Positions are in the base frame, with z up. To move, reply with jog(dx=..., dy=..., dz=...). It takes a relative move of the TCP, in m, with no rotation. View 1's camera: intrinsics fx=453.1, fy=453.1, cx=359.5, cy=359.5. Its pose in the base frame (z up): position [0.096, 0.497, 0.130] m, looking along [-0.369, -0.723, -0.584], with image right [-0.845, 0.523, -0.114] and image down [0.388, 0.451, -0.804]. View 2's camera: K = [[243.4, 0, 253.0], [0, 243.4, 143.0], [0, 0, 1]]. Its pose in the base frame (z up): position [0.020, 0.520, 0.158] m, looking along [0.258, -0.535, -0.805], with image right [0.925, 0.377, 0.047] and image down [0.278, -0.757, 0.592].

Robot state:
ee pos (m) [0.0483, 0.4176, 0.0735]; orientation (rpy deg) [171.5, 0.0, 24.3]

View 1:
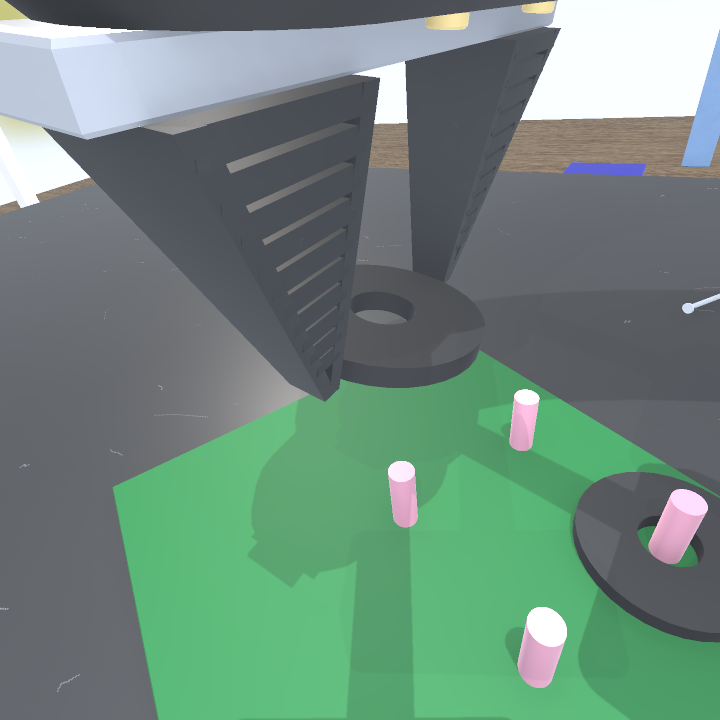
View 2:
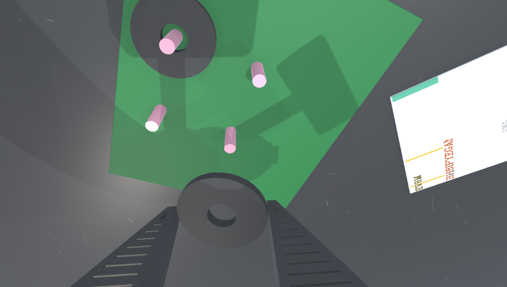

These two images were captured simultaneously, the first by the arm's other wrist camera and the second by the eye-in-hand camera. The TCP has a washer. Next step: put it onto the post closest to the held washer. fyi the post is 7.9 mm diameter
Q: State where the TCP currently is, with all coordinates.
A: [0.0483, 0.4176, 0.0735]
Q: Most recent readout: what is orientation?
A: [171.5, 0.0, 24.3]
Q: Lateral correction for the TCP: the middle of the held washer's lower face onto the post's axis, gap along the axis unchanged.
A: jog(dx=0.0005, dy=0.0044, dz=0.0000)
